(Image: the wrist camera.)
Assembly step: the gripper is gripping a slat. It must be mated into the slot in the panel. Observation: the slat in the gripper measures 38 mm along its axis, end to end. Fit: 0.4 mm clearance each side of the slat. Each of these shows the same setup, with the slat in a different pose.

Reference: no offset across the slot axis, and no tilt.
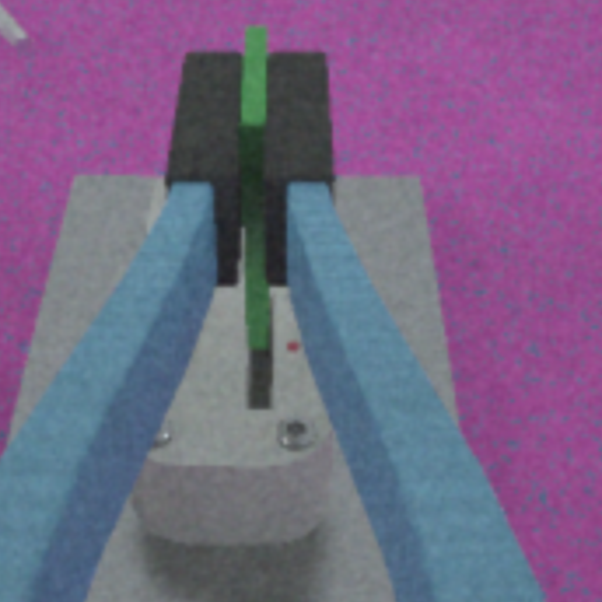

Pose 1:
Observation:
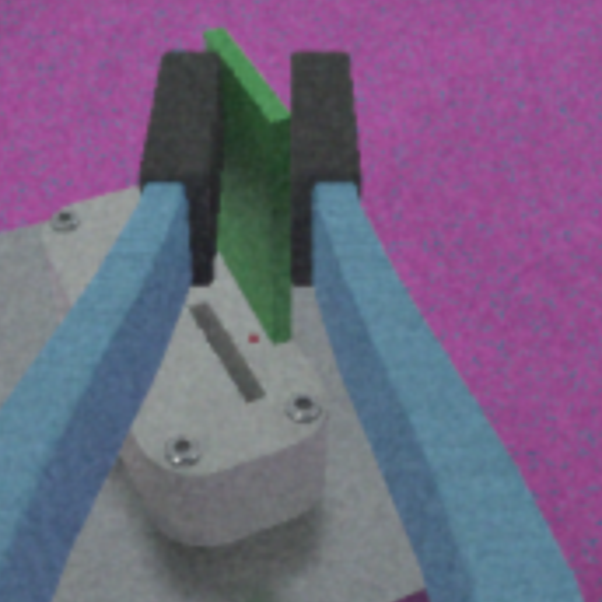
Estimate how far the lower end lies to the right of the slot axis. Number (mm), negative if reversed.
+4
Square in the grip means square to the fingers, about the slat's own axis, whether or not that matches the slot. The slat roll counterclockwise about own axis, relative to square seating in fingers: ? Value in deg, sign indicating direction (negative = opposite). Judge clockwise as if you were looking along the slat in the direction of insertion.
+23.1
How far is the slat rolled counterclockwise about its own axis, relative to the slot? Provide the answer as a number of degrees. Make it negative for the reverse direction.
-3.0

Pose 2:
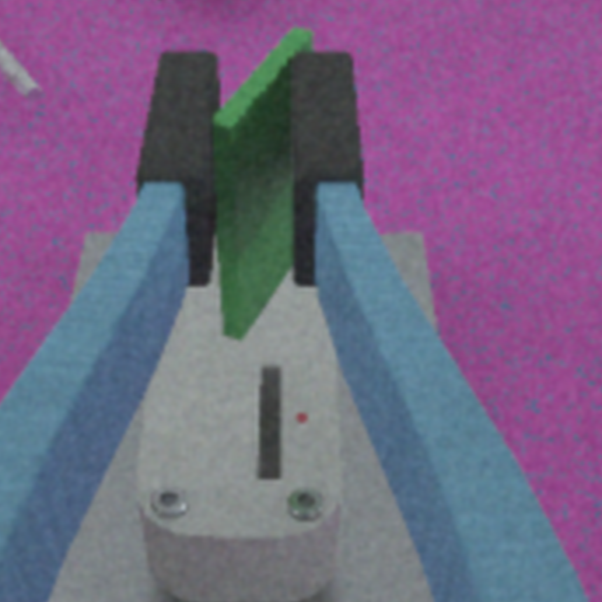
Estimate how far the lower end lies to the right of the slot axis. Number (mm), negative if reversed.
0
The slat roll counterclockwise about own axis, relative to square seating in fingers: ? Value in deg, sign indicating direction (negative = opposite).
-25.3
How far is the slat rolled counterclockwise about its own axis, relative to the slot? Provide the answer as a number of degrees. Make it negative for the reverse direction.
-25.3

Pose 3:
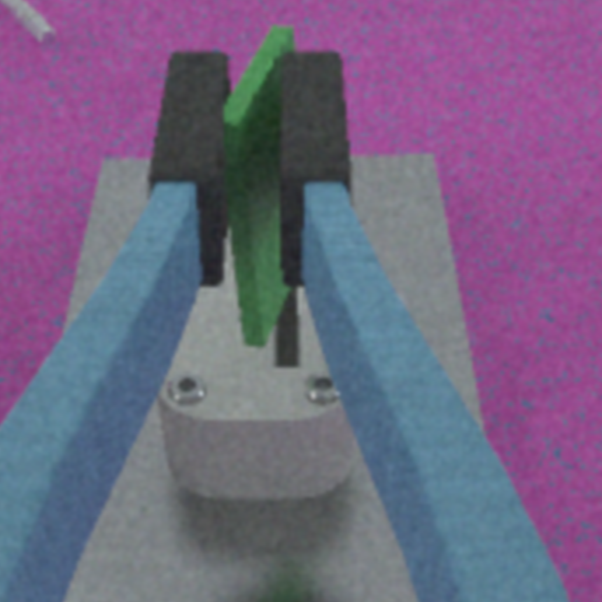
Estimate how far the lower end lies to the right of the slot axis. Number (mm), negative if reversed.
-1
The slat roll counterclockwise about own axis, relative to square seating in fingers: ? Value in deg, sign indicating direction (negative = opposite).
-16.2
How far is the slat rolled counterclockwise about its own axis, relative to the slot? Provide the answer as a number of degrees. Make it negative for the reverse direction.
-16.2

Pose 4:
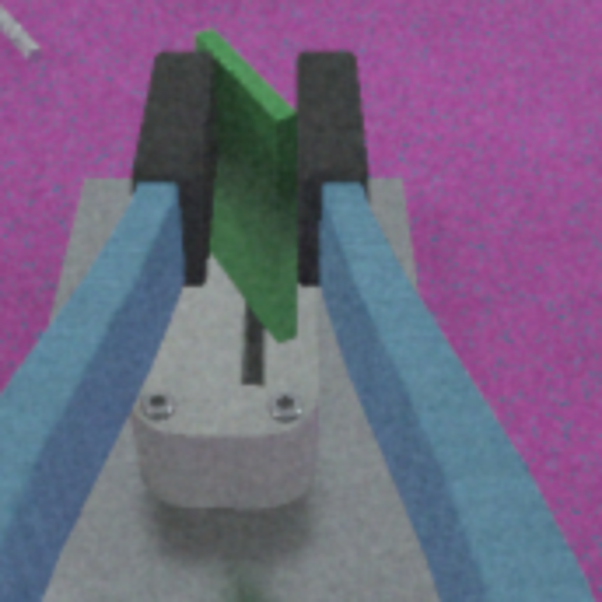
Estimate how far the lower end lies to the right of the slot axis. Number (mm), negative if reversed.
-1
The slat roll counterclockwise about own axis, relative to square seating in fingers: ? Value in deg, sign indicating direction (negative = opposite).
+28.4
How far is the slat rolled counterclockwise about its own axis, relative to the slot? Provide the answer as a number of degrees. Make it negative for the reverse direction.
+28.4

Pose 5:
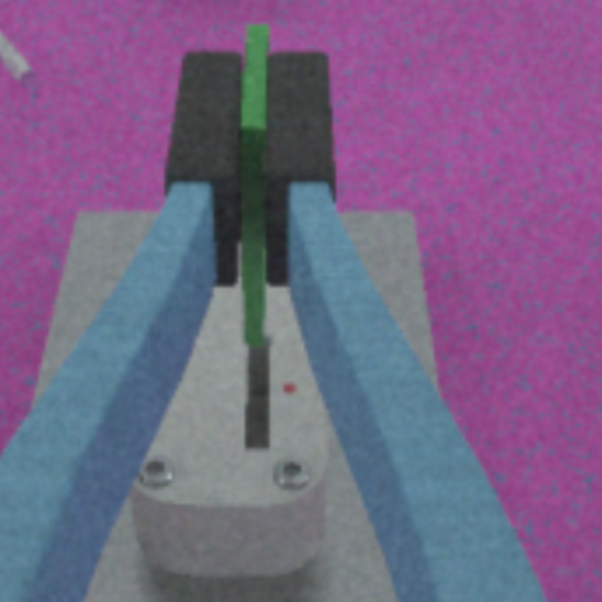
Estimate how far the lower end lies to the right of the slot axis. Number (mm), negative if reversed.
0
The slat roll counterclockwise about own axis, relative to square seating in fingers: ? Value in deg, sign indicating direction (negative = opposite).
0.0
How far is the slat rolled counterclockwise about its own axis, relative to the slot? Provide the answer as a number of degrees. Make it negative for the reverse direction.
0.0

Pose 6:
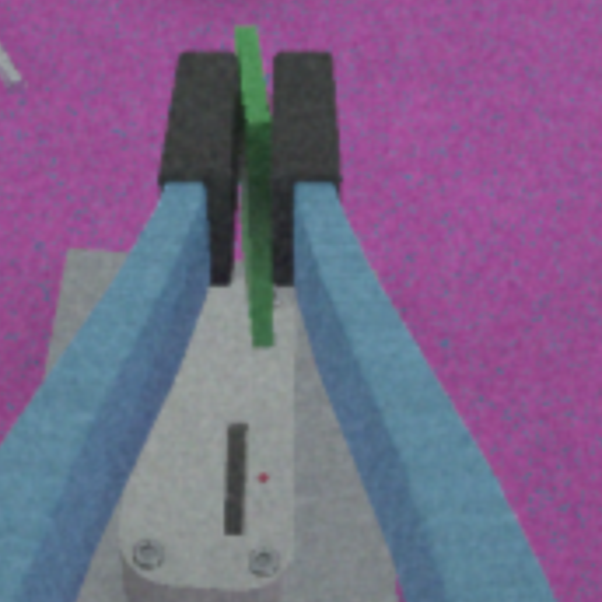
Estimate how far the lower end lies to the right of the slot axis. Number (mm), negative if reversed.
0
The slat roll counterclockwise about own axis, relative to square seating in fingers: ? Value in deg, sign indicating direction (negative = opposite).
+5.7
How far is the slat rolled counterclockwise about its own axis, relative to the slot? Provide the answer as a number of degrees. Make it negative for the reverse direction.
+5.7

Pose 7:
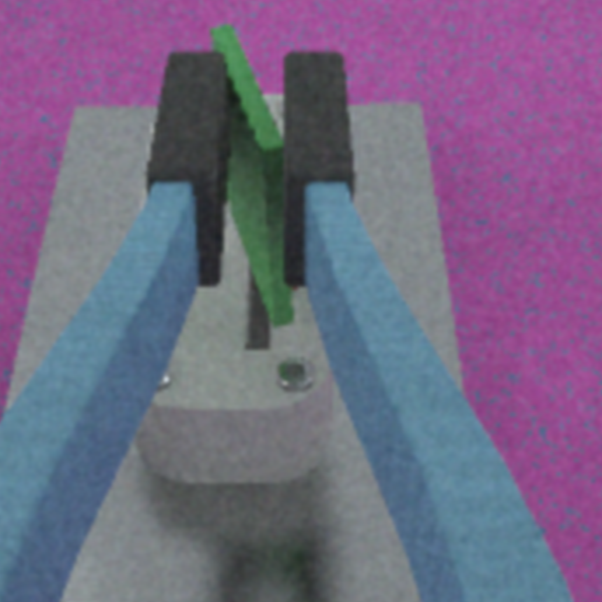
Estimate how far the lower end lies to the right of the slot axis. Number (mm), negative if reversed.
0
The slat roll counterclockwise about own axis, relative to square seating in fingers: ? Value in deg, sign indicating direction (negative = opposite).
+17.8
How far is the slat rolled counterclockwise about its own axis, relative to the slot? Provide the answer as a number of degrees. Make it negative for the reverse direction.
+17.6
